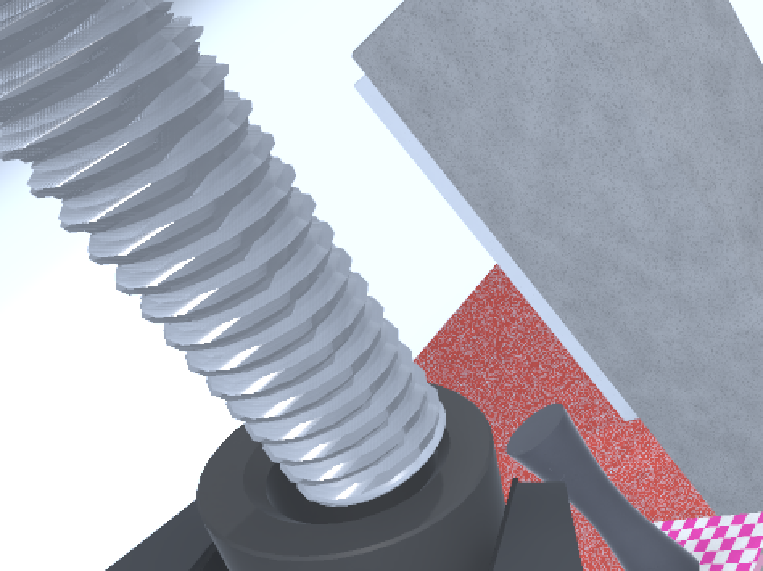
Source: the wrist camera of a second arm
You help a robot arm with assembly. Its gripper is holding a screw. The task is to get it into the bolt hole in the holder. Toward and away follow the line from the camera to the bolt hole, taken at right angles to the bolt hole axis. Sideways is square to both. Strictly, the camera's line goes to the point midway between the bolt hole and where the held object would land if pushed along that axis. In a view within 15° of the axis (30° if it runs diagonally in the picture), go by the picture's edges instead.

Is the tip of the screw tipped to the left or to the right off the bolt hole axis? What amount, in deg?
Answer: 17 degrees right
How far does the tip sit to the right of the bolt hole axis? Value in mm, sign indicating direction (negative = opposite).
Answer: 3
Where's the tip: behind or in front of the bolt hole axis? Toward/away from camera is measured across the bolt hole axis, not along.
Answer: In front
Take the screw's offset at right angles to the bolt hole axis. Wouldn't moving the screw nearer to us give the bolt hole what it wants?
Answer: No
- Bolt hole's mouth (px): [348, 455]
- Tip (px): [375, 448]
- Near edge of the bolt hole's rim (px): [364, 506]
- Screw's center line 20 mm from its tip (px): [274, 315]
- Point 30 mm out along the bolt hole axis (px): [269, 223]
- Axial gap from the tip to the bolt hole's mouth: 3 mm
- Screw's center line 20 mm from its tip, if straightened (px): [328, 298]
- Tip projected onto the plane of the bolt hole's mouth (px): [381, 466]
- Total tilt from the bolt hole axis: 17 degrees
